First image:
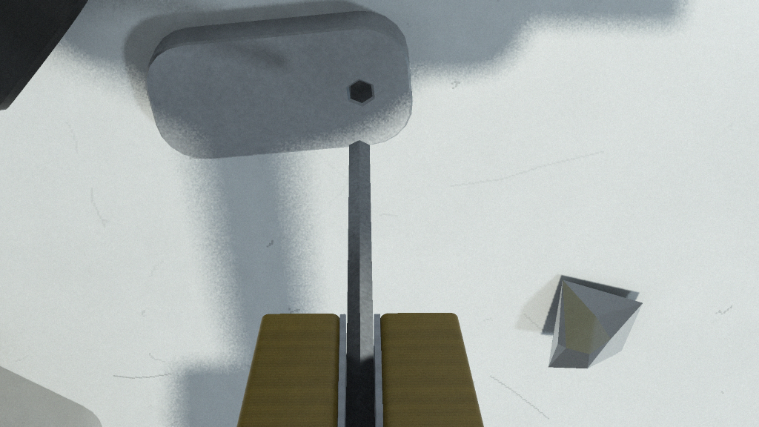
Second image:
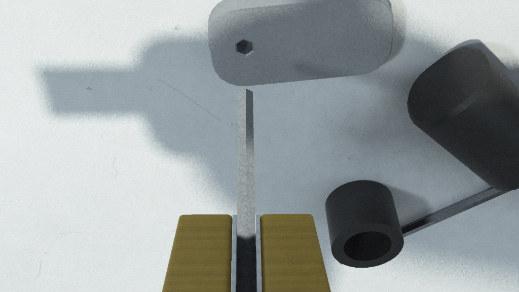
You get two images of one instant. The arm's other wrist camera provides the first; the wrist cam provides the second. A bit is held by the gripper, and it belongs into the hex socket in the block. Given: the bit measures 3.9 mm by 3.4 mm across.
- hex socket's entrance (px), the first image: (360, 92)
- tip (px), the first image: (359, 148)
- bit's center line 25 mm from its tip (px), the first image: (359, 248)
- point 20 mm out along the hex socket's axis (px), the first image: (359, 149)
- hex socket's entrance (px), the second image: (244, 48)
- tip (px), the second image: (245, 94)
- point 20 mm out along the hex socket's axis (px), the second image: (245, 95)
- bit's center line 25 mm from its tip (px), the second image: (246, 162)
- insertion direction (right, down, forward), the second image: [-0.03, -0.68, 0.73]
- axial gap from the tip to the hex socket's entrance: 20 mm
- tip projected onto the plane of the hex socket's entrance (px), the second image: (244, 48)
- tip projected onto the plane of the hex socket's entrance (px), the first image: (360, 92)

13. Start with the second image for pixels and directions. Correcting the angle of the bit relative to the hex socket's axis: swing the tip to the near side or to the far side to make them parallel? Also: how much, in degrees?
4° to the near side

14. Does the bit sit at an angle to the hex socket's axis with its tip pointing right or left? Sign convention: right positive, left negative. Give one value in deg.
1

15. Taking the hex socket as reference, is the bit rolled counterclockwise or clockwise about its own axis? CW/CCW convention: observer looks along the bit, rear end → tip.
clockwise

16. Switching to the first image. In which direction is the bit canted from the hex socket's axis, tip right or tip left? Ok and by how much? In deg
1° left

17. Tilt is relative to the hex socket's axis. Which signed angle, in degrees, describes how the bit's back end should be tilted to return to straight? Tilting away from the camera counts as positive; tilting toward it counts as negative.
-4°

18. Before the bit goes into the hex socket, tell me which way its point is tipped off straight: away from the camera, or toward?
Toward
